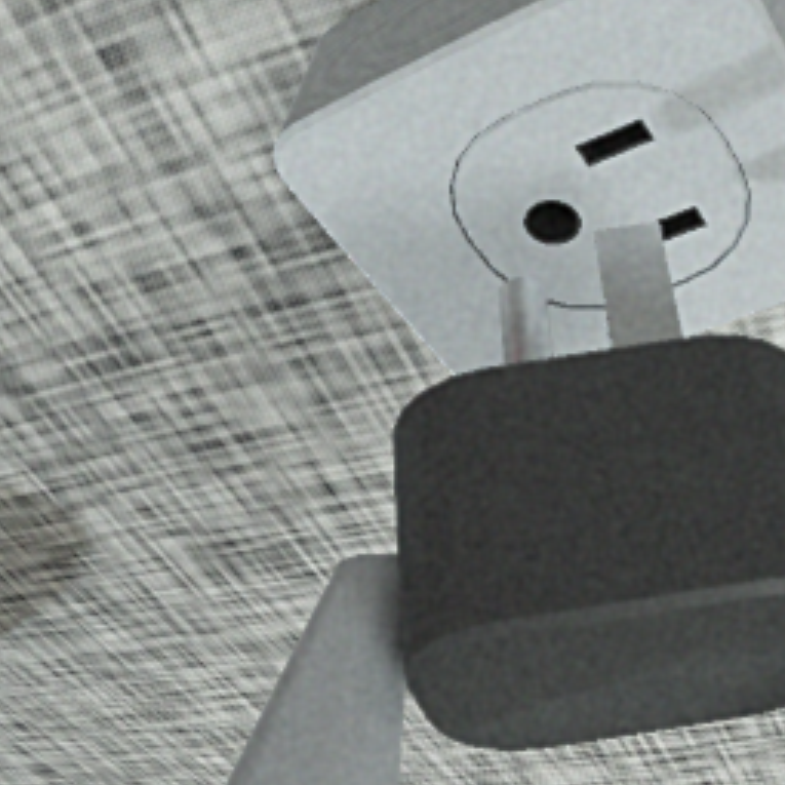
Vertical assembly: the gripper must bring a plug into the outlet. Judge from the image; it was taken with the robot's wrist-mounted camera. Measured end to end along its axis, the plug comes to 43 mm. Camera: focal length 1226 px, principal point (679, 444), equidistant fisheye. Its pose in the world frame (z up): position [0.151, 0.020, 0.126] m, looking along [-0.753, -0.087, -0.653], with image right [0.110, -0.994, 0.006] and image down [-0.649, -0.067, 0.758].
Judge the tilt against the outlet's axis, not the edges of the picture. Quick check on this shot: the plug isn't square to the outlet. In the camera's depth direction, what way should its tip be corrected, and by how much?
Away from the camera, 6°
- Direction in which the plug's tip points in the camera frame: [-0.16, -0.82, 0.55]

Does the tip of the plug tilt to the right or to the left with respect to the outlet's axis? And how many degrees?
Left, 10°

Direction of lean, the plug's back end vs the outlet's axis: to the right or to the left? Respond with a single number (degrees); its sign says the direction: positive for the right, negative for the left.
10

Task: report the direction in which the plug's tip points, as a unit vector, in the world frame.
[0.10, 0.17, -0.98]

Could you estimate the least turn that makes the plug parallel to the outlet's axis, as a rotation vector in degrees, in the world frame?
[-10, 6, 0]
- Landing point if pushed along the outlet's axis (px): (585, 201)
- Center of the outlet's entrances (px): (600, 203)
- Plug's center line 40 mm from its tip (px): (635, 646)
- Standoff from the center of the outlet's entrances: 12.7 mm
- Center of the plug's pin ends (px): (579, 280)

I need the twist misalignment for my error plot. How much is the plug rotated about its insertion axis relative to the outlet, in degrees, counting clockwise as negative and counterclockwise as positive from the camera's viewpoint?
-23°

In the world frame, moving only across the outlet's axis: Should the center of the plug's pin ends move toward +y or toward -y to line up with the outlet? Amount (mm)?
-y, 1.5 mm
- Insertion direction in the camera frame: [-0.01, -0.76, 0.65]
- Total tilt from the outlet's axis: 11°
